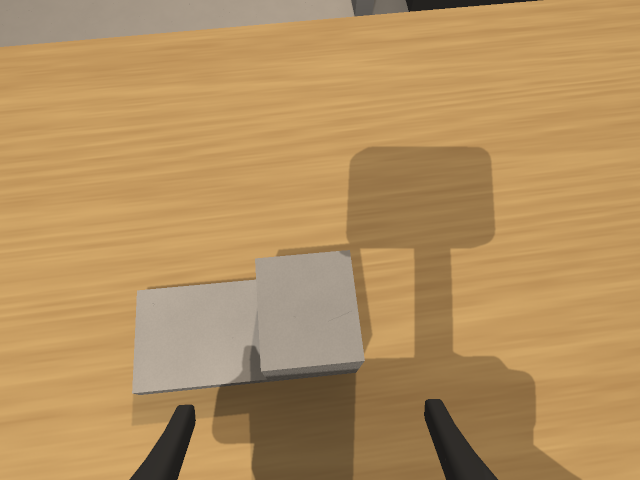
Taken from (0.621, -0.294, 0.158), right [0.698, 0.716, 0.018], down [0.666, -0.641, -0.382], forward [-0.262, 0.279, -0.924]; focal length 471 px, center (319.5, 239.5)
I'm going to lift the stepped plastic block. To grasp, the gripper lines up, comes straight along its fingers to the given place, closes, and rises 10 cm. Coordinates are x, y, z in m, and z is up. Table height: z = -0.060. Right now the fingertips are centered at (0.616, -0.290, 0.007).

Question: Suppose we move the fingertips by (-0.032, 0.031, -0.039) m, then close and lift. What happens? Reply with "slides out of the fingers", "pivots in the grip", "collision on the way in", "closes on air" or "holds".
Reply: holds

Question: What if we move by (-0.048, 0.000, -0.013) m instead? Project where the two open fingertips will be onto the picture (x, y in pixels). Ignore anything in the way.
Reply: (118, 311) and (314, 308)
